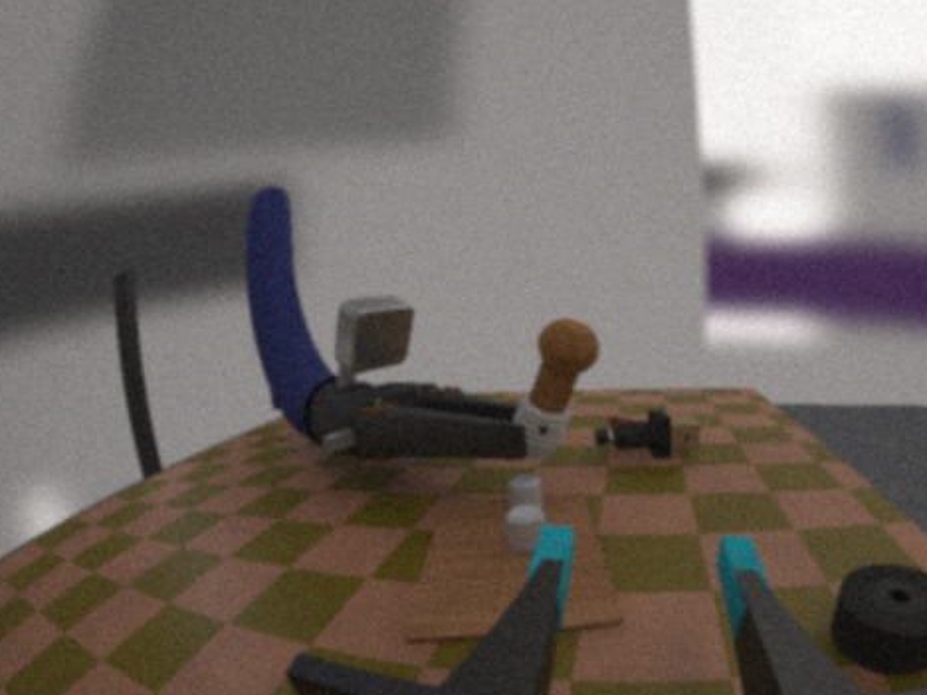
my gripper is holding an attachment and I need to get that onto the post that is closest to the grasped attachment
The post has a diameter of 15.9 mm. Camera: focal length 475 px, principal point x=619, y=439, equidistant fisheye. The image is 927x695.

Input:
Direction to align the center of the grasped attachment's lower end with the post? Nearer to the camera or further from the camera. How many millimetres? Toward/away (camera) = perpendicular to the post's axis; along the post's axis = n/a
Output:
Hard to tell from this view: probably between 20 mm nearer and 8 mm nearer. A closer look or another angle would help.
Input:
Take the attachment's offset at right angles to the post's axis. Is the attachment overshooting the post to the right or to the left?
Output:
right
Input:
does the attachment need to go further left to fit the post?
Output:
yes
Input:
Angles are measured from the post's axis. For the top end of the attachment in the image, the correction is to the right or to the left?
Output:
left
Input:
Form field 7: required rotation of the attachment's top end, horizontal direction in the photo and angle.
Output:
Left, 20°
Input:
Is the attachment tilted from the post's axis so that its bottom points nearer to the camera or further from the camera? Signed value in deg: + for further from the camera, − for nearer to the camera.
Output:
+17
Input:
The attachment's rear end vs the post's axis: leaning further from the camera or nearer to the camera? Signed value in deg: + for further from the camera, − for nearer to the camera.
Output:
-17
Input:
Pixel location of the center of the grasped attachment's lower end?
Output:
x=530, y=448
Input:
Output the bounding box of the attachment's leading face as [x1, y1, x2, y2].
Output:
[511, 436, 550, 460]
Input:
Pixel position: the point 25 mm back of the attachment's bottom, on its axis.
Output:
x=546, y=406
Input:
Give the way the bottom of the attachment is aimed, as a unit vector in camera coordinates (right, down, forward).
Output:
[-0.38, 0.81, 0.45]
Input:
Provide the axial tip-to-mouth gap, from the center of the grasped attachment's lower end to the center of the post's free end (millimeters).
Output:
12
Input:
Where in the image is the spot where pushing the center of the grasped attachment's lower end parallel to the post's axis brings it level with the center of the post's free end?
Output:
x=532, y=470
